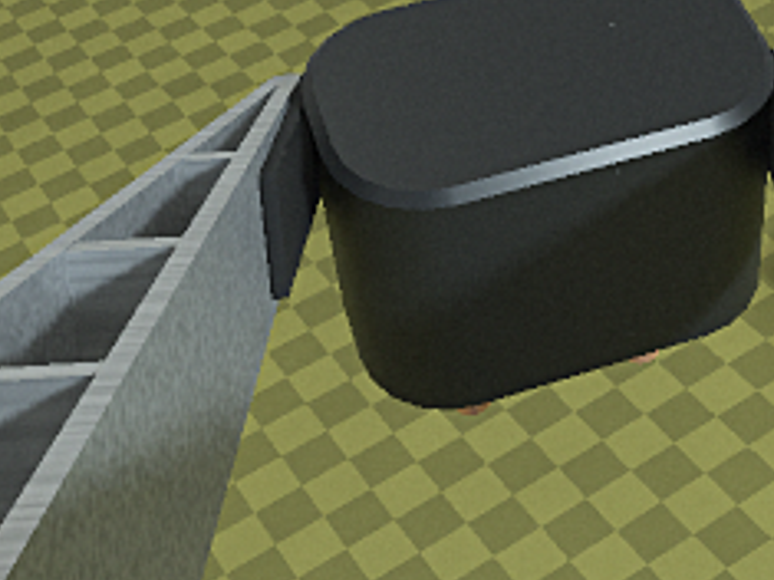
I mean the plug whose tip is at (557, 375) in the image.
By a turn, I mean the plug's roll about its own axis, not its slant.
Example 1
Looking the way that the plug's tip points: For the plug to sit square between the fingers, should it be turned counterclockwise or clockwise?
clockwise
